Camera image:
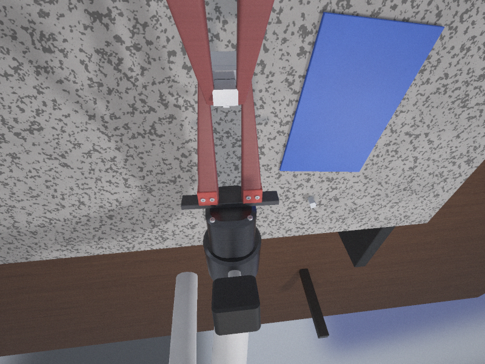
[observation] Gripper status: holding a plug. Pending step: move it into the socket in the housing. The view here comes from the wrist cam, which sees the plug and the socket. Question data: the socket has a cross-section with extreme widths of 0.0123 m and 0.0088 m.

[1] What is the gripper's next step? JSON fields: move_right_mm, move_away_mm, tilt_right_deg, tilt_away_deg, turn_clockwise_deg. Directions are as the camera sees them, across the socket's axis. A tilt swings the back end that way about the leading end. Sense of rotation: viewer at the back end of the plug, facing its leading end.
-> {"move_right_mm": 0.0, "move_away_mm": 0.0, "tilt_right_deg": 0, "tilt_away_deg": 0, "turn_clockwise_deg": 0}
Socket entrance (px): (225, 86)
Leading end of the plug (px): (225, 86)
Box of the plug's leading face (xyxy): [214, 79, 235, 94]
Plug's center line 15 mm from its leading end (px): (225, 97)
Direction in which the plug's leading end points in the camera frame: [-0.07, -0.69, 0.72]
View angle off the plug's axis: 21 deg
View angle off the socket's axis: 21 deg
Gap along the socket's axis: 0.1 mm
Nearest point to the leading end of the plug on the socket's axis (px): (225, 86)
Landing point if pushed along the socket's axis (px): (225, 86)
